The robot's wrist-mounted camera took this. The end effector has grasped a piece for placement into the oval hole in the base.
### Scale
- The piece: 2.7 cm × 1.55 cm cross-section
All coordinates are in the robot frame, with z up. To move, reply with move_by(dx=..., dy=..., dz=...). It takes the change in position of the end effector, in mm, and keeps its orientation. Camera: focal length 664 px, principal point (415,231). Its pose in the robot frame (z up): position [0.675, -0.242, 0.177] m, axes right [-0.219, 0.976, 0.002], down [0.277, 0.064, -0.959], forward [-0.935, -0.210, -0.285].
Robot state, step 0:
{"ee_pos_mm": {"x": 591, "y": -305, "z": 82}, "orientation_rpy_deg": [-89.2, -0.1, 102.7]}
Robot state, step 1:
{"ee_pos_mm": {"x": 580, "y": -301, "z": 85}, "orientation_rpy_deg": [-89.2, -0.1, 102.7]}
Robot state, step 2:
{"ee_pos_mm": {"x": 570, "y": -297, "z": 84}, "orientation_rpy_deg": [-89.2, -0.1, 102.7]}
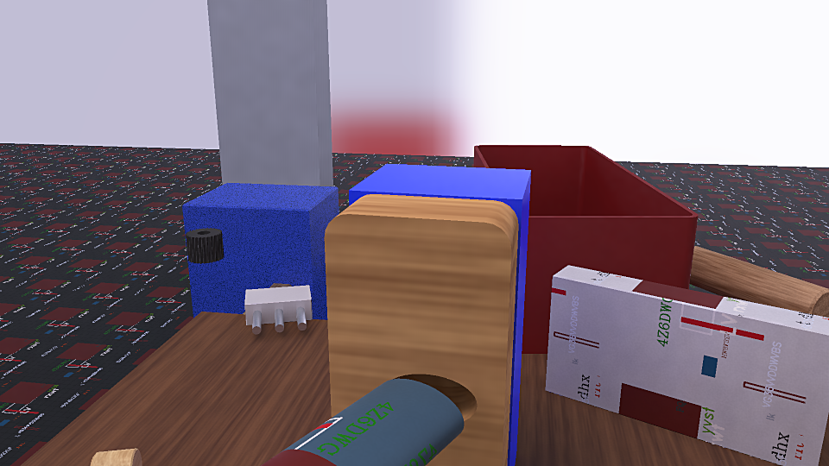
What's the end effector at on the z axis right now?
84
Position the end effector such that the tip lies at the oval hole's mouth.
move_by(dx=-10, dy=0, dz=-4)
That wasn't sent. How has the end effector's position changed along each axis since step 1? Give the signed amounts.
{"x": -10, "y": 4, "z": -1}
